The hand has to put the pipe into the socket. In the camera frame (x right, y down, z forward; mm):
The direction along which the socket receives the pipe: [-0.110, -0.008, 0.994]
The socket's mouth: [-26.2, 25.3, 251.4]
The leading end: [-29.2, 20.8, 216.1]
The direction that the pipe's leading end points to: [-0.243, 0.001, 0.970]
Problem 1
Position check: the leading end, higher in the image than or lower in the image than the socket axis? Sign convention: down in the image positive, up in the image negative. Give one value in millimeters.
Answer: -5
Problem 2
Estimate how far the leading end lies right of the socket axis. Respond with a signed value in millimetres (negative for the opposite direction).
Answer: -7
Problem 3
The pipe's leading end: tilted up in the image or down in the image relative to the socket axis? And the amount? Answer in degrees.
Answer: Down, 1°
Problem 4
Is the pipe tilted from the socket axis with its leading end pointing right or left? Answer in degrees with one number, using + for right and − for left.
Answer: -8
